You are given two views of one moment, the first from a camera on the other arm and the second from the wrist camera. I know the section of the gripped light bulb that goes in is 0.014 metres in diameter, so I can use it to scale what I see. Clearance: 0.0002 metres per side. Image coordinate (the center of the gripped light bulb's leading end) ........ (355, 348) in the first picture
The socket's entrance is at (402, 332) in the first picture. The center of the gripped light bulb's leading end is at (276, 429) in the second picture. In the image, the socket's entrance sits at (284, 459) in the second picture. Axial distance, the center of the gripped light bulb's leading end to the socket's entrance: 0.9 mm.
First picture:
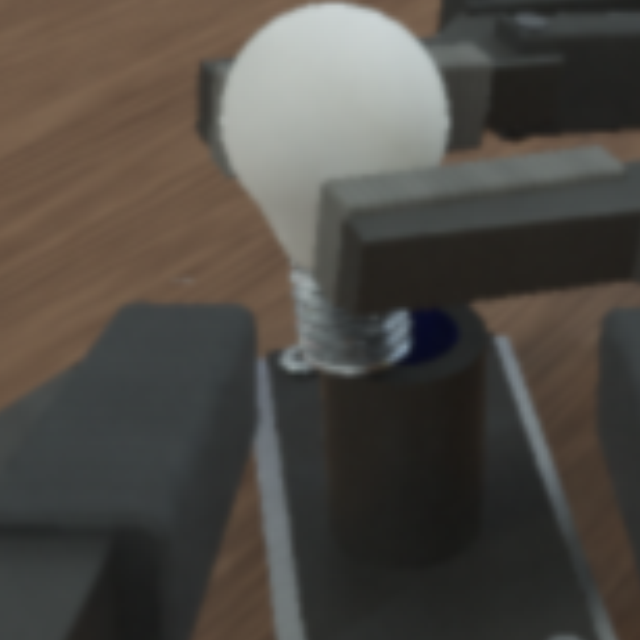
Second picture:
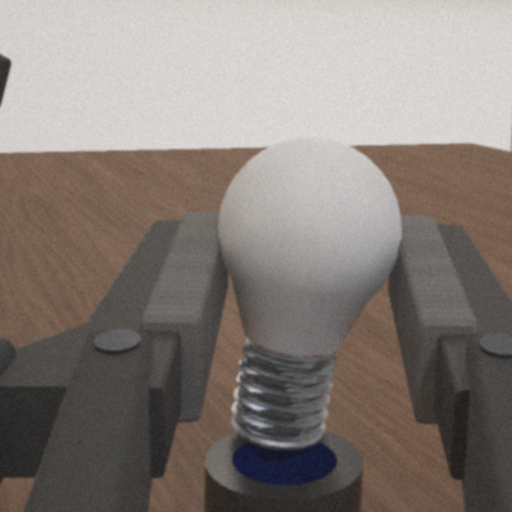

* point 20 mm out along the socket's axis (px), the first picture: (400, 195)
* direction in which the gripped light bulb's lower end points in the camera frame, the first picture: [0.04, 0.87, 0.49]
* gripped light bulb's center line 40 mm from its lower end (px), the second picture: (321, 159)
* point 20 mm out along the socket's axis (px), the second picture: (290, 316)
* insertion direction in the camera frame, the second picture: [-0.04, 0.99, 0.10]
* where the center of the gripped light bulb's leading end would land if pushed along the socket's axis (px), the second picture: (276, 435)
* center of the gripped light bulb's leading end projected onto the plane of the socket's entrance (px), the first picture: (355, 354)

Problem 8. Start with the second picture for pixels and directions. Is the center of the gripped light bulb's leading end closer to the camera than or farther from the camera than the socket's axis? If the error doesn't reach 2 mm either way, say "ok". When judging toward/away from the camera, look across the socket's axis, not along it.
farther

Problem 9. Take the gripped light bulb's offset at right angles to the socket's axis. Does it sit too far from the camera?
Yes.

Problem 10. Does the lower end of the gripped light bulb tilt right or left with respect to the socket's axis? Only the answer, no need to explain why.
left

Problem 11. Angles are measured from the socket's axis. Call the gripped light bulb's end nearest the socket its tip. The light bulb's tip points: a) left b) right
a

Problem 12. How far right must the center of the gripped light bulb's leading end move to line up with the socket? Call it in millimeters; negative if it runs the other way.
1.3

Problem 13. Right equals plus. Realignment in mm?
1.3 mm
